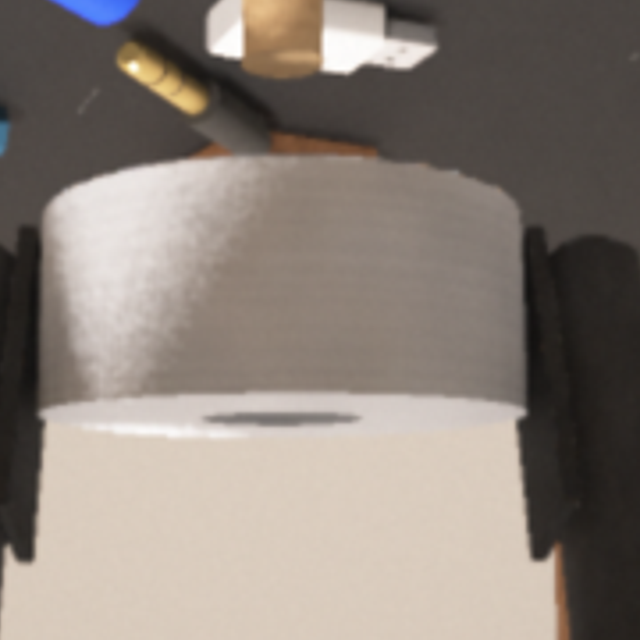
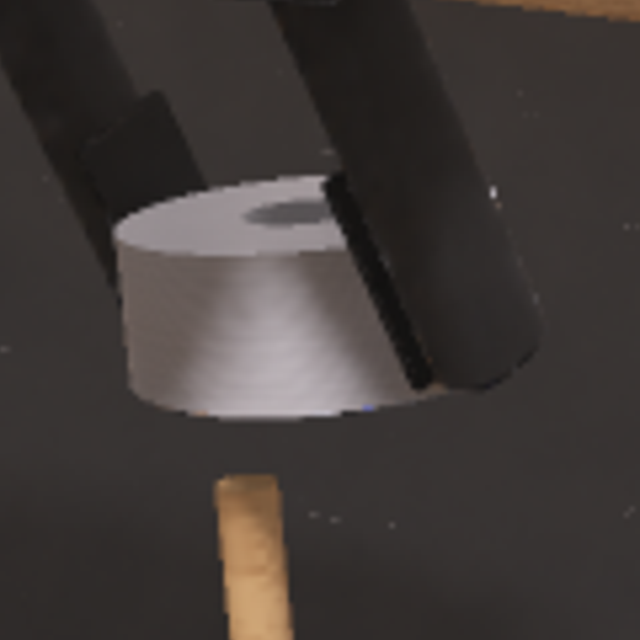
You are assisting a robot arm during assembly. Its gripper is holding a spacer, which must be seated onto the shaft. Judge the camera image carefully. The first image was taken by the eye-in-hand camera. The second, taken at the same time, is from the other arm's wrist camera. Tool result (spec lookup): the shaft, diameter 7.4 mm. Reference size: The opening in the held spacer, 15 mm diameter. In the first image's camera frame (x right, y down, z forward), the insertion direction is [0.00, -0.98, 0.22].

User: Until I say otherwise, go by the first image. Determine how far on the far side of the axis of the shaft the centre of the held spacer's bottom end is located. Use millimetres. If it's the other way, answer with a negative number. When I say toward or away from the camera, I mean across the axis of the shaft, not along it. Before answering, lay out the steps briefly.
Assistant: The first image: leading end at (281, 220), shaft at (282, 63)
The second image: leading end at (318, 366), shaft at (246, 483)
Let g be the gap along the axis, d the offset away from the first image's camera, and s the offset to the right in the first image
s ≈ -0.2 mm
In the first image it looks 14.9 mm out along the axis: 0.94 g + 0.35 d = 14.9
In the second image it looks 10.0 mm across the axis (right is positive): 0.79 d - 0.62 s = 10.0
Solving: g = 11.2 mm, d = 12.5 mm
Answer: +12.5
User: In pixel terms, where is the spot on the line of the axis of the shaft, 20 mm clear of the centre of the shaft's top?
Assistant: (284, 286)
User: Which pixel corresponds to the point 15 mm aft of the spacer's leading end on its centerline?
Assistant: (282, 378)
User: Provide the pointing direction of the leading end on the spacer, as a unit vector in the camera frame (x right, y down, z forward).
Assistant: [0.00, -0.98, 0.22]
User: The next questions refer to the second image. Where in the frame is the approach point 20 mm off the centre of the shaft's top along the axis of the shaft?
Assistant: (229, 318)
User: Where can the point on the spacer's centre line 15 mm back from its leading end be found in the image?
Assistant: (307, 243)
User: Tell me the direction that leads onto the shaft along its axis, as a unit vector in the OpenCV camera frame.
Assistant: [0.11, 0.97, 0.22]
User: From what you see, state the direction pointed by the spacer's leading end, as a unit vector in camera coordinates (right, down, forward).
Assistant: [0.11, 0.97, 0.22]
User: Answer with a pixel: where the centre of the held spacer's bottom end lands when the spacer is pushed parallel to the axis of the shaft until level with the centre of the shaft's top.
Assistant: (327, 457)
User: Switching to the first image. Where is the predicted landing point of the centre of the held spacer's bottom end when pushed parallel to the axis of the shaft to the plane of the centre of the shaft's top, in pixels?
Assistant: (280, 108)
